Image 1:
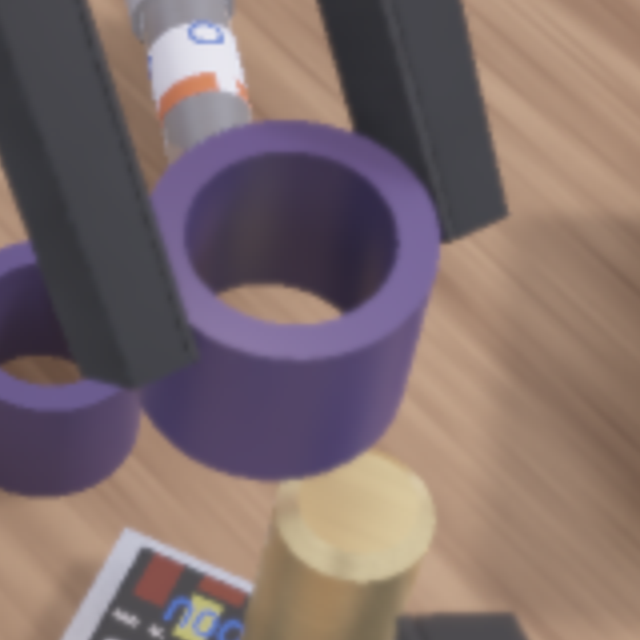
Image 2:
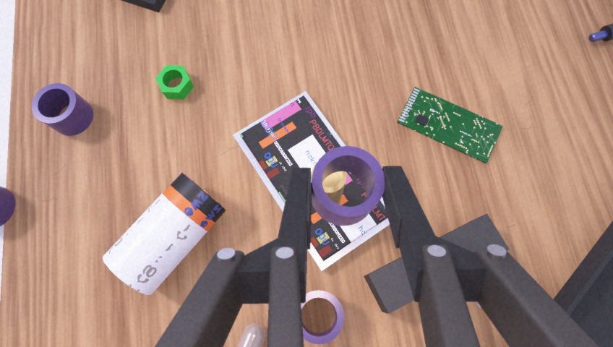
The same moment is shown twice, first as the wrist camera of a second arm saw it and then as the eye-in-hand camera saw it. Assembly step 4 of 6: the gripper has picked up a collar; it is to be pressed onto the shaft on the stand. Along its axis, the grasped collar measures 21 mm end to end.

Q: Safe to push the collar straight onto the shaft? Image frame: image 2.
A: Not yet. Tilt the collar's upper end 2 deg left, pivoting on its lower end. Shift the collar 5.0 mm left and 11.8 mm toward the top of the picture. Then push it straight on.
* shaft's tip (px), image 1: [358, 501]
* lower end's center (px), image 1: [267, 366]
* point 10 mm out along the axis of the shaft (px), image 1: [375, 446]
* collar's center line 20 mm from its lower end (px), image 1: [290, 241]
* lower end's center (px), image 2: [342, 193]
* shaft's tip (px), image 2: [329, 174]
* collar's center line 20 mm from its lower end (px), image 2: [348, 181]
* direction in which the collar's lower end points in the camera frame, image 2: [-0.03, 0.27, 0.96]
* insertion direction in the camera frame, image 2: [0.01, 0.27, 0.96]
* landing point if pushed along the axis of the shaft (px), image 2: [340, 200]
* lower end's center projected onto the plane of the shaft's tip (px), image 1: [251, 434]
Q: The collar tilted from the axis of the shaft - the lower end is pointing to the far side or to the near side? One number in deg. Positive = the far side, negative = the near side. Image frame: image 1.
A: 1
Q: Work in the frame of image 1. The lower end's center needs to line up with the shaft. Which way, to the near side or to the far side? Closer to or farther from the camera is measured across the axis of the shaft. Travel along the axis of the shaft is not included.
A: near side
